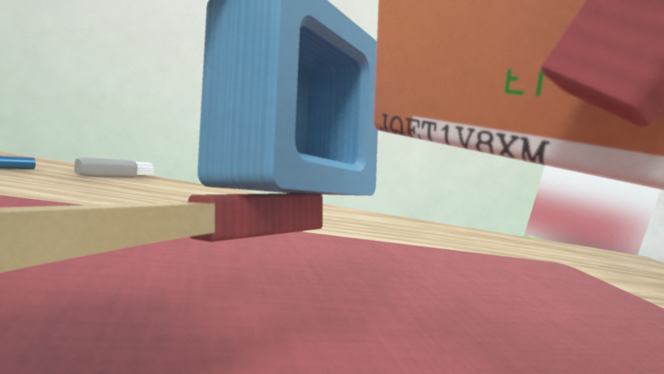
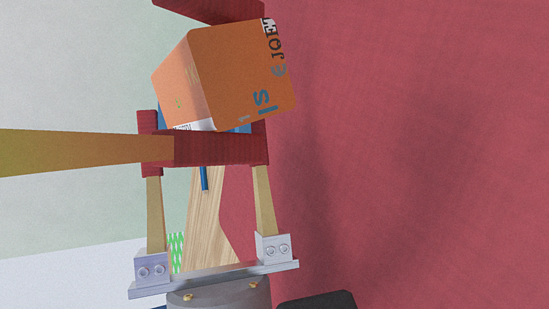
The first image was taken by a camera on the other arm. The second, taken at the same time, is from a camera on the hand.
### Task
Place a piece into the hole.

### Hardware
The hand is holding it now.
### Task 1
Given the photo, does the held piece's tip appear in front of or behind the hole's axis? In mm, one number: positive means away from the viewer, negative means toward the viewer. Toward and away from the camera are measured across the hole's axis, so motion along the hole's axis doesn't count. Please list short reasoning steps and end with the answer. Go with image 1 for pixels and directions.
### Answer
Image 1: tip at (419, 61), hole at (337, 101)
Image 2: tip at (191, 98), hole at (205, 114)
Let g be the gap along the axis, d the offset away from image 1's camera, and s the offset downward in image 1
s ≈ -6.8 mm
In image 1 it looks 20.6 mm out along the axis: 0.85 g + 0.52 d + 0.02 s = 20.6
In image 2 it looks 6.5 mm out along the axis: 0.32 g + 0.83 d + 0.45 s = 6.5
Solving: g = 22.7 mm, d = 2.8 mm
So: 2.8
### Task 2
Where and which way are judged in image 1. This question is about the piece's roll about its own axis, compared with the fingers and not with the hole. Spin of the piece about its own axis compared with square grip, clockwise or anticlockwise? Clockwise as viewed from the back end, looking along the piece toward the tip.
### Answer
anticlockwise
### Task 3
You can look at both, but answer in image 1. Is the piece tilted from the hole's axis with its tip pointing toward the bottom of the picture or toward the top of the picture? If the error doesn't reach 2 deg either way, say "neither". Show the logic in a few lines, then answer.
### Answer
Tip at (419, 61)
20 mm back along its center line: (498, 64)
If it were straight, that would be at (509, 45)
The difference has a component of 17.2 px toward the bottom of the picture
At about 4.99 px/mm, that's 17.2 / 4.99 = 3.4 mm
Its back end leans asin(3.4 / 20) = 10° that way, so its tip points toward the top of the picture
So: up
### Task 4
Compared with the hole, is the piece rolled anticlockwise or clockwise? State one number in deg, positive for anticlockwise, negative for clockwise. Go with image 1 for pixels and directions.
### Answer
19
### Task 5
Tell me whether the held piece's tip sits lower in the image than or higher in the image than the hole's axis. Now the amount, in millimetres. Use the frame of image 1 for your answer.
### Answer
higher, 6.8 mm
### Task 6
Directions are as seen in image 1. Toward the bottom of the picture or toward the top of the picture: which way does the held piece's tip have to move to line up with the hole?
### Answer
down
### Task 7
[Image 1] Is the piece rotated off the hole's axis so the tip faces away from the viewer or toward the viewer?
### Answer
away
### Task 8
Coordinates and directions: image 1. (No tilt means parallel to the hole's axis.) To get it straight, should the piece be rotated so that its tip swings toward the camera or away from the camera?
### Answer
Toward the camera
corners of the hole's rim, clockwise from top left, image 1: (305, 19), (367, 62), (363, 165), (299, 151)
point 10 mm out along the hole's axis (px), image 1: (370, 96)
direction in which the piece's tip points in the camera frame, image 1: [-0.66, -0.25, 0.71]
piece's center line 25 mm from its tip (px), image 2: (208, 90)
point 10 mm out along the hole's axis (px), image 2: (206, 108)
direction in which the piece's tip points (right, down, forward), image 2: [-0.49, -0.02, 0.87]
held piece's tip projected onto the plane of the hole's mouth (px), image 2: (191, 113)
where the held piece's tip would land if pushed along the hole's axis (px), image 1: (339, 74)
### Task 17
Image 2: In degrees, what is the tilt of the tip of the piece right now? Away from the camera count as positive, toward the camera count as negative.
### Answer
+12°
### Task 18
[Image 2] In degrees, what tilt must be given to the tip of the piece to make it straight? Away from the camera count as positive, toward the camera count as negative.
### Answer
-12°
